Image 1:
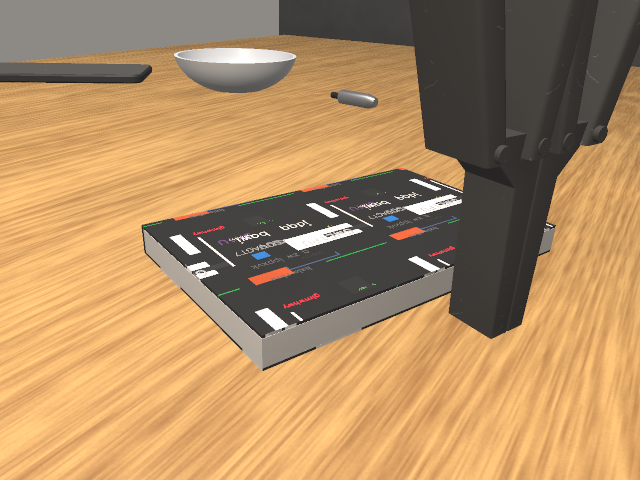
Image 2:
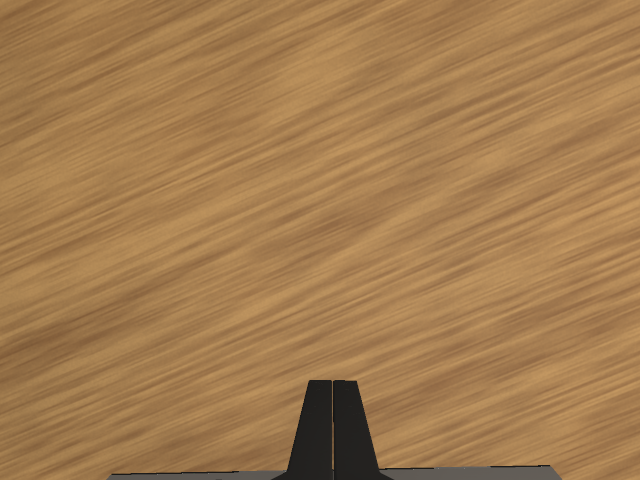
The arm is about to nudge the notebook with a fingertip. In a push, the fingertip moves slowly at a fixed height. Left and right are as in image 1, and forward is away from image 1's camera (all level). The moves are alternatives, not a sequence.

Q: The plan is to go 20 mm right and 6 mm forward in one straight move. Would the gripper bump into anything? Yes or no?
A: No

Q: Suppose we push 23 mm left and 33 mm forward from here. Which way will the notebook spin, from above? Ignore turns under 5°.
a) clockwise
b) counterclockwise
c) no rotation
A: c

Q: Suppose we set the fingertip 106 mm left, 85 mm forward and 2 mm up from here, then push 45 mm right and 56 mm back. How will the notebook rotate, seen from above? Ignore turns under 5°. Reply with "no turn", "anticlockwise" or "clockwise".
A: anticlockwise
